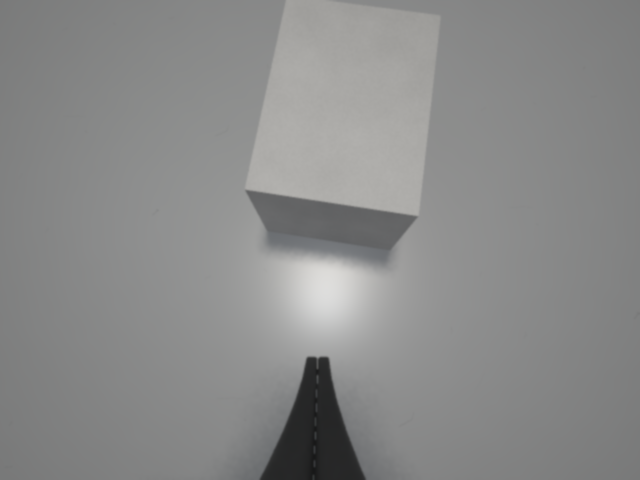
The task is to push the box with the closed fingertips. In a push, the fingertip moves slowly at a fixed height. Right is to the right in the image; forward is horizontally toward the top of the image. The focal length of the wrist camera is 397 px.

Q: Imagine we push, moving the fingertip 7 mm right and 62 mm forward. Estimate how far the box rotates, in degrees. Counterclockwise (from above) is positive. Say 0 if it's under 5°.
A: 0

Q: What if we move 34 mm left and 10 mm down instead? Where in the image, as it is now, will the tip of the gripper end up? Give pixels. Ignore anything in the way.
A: [223, 362]

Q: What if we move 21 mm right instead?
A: [378, 364]
